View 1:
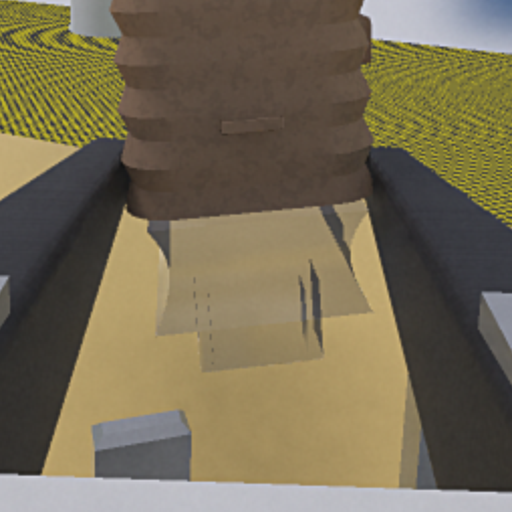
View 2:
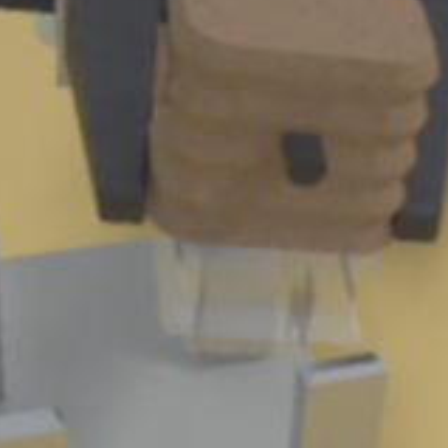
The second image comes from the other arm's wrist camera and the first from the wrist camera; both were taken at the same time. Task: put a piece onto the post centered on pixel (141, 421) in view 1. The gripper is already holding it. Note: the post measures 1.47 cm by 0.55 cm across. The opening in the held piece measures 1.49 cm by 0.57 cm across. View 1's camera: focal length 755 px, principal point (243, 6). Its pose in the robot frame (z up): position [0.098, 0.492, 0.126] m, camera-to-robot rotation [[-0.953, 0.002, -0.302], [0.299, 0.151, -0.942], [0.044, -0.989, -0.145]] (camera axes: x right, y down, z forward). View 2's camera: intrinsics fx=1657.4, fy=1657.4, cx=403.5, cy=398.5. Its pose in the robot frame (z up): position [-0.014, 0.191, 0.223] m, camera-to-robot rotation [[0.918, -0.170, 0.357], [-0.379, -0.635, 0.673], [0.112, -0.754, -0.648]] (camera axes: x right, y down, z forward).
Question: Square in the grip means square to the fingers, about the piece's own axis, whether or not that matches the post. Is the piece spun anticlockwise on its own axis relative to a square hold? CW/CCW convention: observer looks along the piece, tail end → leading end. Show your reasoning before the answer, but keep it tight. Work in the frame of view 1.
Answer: Across its leading end, its midline runs from (199, 356) to (318, 342)
Square in the fingers, that would run from (199, 352) to (319, 346)
So it's rolled about 6° anticlockwise
Answer: Yes
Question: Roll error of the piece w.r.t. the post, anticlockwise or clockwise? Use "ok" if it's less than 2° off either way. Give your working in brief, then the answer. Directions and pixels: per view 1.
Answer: Across its leading end, its midline runs from (199, 356) to (318, 342)
Matched to the post, that would run from (201, 363) to (314, 336)
So it's rolled about 12° clockwise
Answer: Clockwise
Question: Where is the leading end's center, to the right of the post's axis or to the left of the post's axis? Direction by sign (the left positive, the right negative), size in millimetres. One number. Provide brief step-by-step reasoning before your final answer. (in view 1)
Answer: Leading end at (259, 349), post at (141, 421)
Gap along the axis ≈ 9.4 mm
Pushed straight on, it lands at (256, 403)
Its miss has a component of 114.3 px to the right
Scale that way ≈ 6.37 px/mm
Offset = 114.3 / 6.37 = 17.9 mm
Answer: -17.9
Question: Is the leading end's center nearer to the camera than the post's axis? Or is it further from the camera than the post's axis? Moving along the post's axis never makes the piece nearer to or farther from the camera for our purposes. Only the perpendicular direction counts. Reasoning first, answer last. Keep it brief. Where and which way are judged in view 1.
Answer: View 1: leading end at (259, 349), post at (141, 421)
View 2: leading end at (241, 334), post at (343, 362)
Let g be the gap along the axis, d the offset away from view 1's camera, and s the offset to the right in view 1
s ≈ 17.9 mm
In view 1 it looks 9.4 mm out along the axis: 0.8 g + 0.6 d - 0.05 s = 9.4
In view 2 it looks 2.5 mm out along the axis: 0.77 g - 0.63 d - 0.1 s = 2.5
Solving: g = 9.4 mm, d = 4.7 mm
Answer: Further
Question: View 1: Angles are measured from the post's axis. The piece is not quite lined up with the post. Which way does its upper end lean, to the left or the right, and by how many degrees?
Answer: To the left, 6°
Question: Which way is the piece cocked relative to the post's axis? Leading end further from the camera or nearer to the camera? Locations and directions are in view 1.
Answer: Nearer
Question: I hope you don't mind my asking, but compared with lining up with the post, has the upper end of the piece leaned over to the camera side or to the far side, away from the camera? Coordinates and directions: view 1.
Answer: Far side
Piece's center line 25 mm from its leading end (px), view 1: (249, 196)
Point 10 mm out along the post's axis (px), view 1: (143, 361)
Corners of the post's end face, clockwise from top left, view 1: (101, 422), (177, 409), (181, 421), (103, 434)
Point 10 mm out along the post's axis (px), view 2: (349, 315)
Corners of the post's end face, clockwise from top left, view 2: (307, 362), (373, 351), (379, 361), (313, 372)
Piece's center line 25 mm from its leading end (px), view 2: (266, 211)
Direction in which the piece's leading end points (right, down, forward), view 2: [-0.22, 0.72, 0.66]
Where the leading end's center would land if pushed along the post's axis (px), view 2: (238, 379)
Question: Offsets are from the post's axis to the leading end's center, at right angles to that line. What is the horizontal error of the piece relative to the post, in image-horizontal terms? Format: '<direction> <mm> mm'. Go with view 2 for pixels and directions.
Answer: left 17.2 mm
